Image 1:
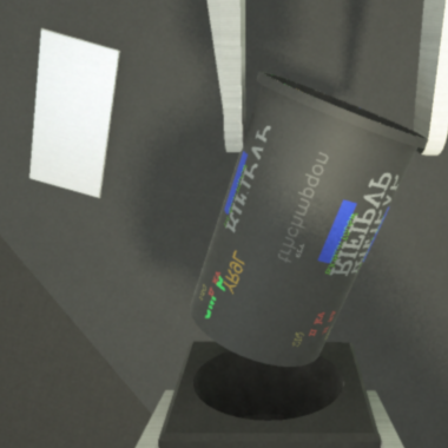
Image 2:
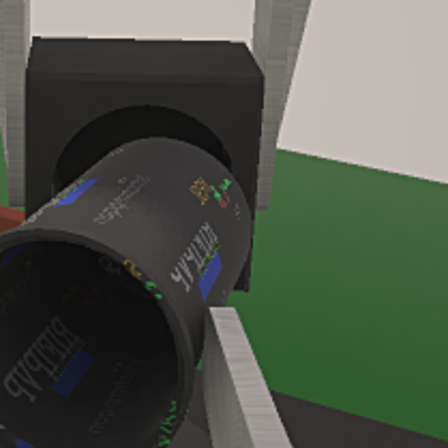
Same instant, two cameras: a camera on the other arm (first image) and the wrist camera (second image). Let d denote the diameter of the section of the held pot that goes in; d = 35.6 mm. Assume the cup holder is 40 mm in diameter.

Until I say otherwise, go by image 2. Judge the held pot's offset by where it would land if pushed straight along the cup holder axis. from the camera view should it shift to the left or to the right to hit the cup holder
to the left
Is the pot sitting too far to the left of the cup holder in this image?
No
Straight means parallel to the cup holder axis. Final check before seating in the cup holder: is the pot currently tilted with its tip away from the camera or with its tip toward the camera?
It is tilted with its tip 6° away from the camera.
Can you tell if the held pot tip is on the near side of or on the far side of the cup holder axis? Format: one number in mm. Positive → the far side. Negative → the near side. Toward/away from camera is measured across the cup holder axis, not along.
0.6
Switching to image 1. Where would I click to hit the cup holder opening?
[268, 378]
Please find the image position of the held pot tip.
[256, 325]
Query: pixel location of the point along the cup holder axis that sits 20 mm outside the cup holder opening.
[269, 309]
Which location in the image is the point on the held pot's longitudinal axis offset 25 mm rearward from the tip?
[291, 239]
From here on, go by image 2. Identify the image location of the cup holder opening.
[144, 192]
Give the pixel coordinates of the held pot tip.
[164, 222]
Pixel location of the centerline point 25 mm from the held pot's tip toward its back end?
[126, 270]
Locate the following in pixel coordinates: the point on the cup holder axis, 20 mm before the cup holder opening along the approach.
[149, 232]
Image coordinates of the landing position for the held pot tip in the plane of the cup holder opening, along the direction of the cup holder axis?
[158, 193]
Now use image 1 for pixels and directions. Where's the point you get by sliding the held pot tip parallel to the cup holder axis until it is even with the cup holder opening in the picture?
[256, 378]
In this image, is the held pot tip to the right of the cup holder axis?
No
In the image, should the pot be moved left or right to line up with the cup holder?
Right
